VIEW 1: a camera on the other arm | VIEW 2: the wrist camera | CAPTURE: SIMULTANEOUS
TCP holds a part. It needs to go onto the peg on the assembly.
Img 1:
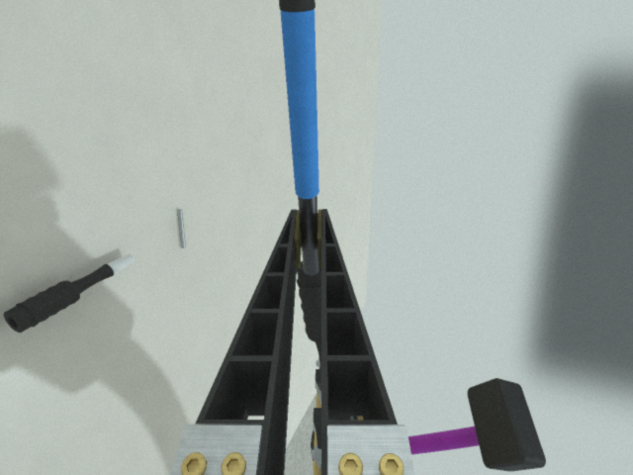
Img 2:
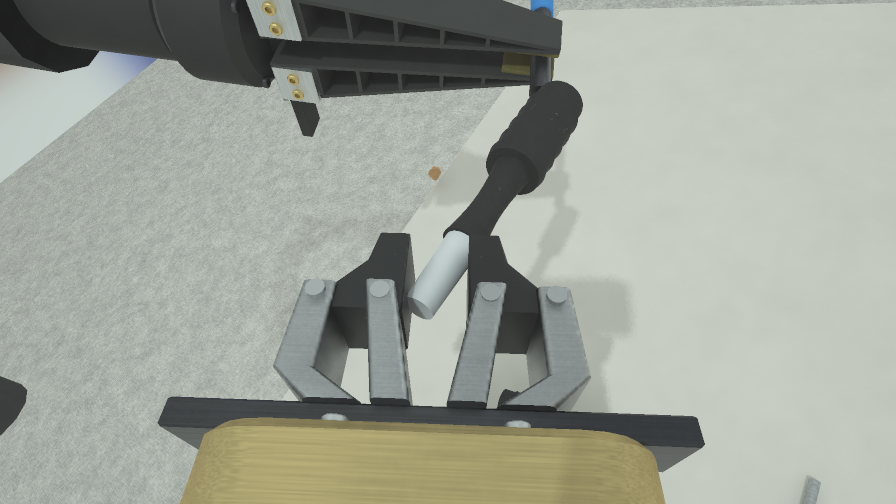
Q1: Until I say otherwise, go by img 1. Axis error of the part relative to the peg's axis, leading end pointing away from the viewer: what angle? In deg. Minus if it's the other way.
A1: 24

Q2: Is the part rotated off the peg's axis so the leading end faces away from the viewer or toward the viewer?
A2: Away

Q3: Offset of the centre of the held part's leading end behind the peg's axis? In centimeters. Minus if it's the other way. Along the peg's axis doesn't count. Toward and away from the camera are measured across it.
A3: 0.72

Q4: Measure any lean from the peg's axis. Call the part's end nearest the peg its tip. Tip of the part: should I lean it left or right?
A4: Right.

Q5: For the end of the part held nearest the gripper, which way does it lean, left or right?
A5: right
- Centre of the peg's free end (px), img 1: (311, 269)
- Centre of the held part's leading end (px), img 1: (312, 264)
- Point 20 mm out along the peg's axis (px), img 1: (312, 293)
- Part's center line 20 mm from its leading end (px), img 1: (318, 297)
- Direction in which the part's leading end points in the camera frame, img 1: [-0.14, -0.93, -0.33]
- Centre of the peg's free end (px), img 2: (539, 94)
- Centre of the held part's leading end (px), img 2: (559, 103)
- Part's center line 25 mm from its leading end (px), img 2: (533, 141)
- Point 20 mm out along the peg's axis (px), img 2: (539, 133)
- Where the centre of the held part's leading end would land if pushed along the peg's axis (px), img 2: (559, 95)
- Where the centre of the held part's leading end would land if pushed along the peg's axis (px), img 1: (312, 259)

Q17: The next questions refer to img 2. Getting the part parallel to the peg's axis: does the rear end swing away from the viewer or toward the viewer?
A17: Away

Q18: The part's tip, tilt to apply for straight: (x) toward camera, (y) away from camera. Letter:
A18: x
